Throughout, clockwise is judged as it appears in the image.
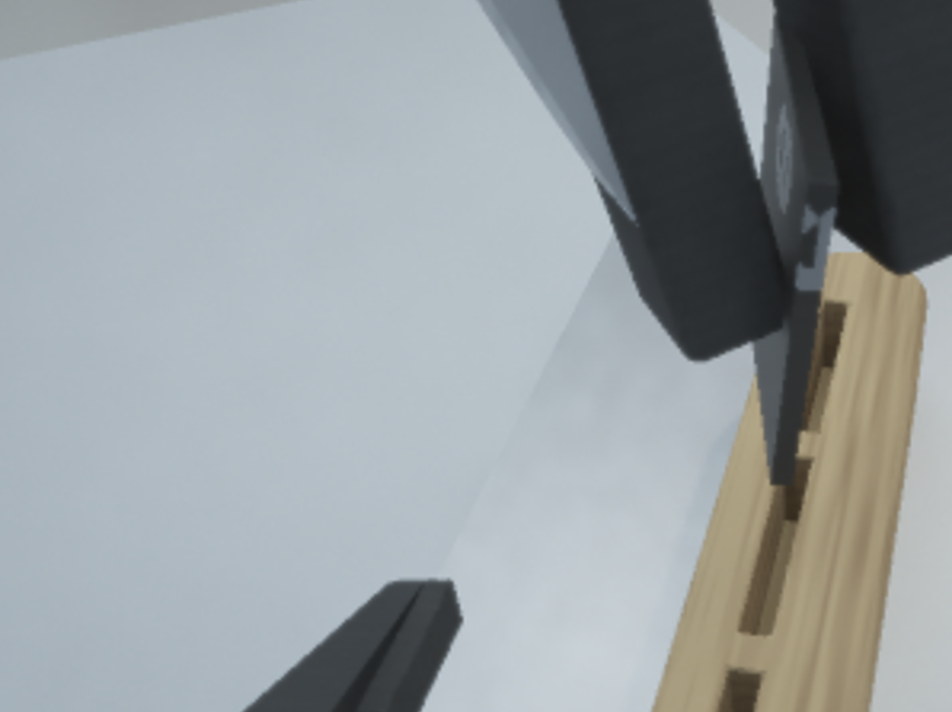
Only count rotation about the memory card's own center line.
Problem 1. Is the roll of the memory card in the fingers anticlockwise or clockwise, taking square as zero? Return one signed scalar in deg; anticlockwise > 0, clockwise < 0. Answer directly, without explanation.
-20
